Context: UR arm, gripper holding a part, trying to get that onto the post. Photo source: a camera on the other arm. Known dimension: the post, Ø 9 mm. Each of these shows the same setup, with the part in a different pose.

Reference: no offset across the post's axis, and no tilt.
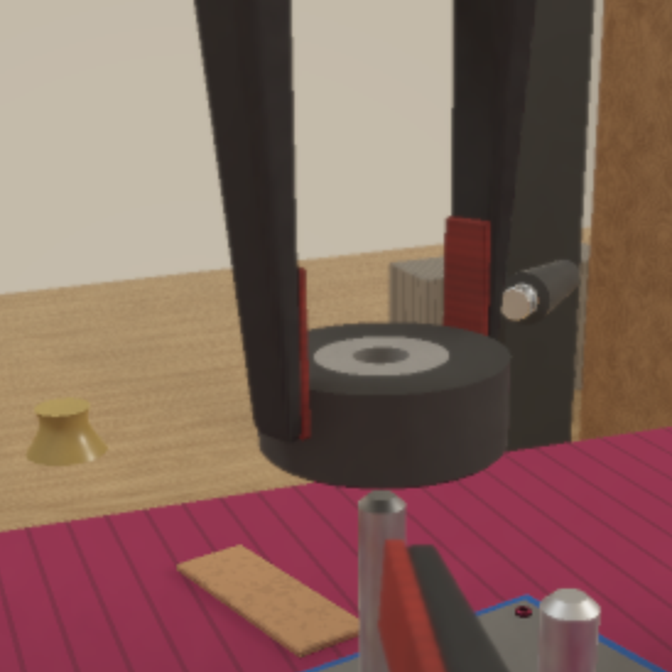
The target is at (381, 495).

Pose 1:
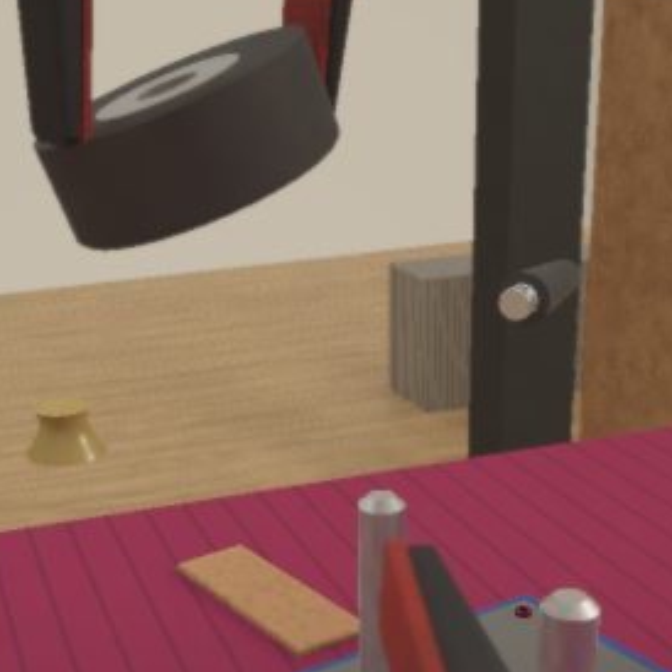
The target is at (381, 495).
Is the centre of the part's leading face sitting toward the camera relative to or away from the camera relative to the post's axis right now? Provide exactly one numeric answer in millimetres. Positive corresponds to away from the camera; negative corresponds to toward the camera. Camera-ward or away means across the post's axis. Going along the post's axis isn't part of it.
-16.8
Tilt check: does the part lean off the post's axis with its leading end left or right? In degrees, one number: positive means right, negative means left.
19
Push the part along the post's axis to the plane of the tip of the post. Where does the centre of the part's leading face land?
(225, 535)
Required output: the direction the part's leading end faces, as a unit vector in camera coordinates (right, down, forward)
[0.38, 0.84, 0.39]

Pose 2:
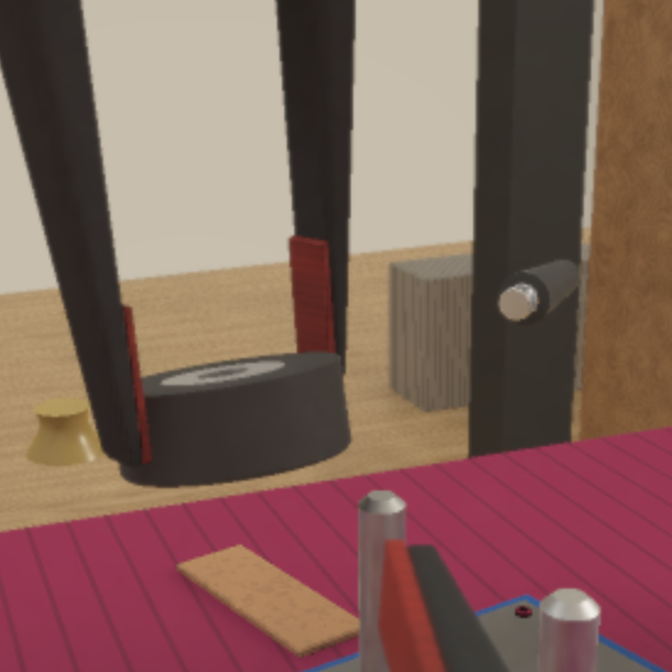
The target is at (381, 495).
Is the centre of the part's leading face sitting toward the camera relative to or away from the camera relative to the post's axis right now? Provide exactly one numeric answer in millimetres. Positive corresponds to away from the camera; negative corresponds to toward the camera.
8.0
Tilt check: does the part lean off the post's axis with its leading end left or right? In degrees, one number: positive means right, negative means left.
7
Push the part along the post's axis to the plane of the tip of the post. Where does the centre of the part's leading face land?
(237, 482)
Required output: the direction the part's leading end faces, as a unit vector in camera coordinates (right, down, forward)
[0.15, 0.97, 0.16]
